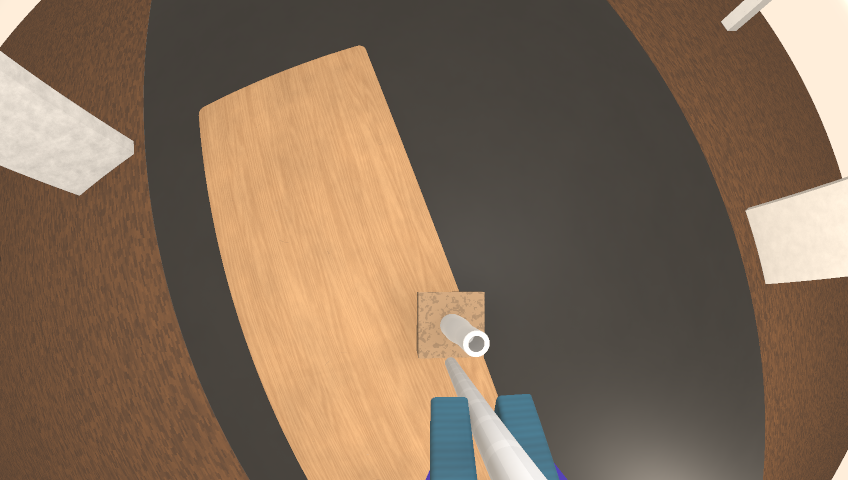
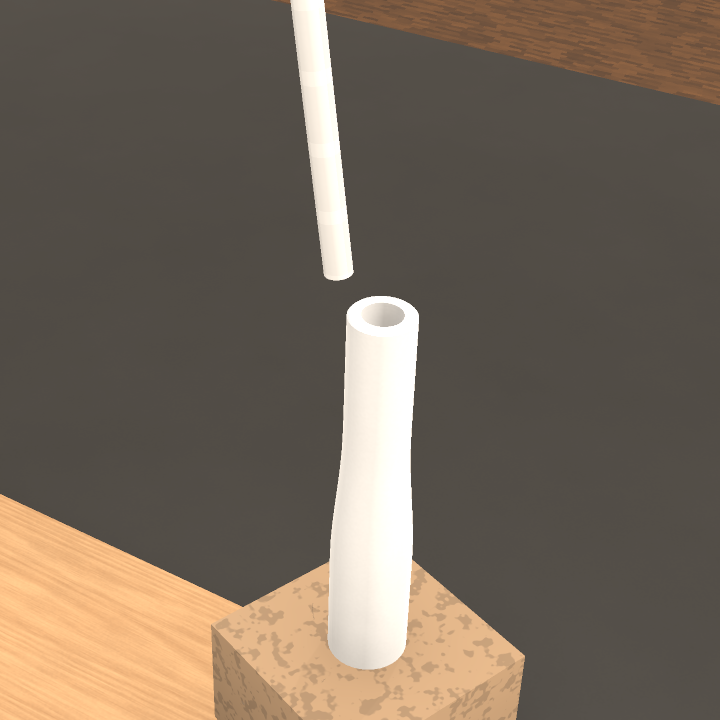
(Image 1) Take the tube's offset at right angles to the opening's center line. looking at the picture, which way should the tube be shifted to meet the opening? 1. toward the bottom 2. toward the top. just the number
2
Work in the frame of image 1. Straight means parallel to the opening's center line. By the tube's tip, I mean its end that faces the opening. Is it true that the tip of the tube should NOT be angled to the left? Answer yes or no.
no
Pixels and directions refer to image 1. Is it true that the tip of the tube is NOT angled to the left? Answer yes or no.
yes
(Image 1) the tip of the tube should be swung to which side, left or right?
left
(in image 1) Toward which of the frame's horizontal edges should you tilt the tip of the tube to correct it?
Toward the top edge
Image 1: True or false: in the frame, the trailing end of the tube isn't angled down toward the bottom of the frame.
True
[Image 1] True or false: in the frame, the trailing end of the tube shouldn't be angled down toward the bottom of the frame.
False
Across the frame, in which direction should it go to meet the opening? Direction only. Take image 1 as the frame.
right
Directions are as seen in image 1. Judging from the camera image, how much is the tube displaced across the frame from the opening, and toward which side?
16.9 mm toward the left
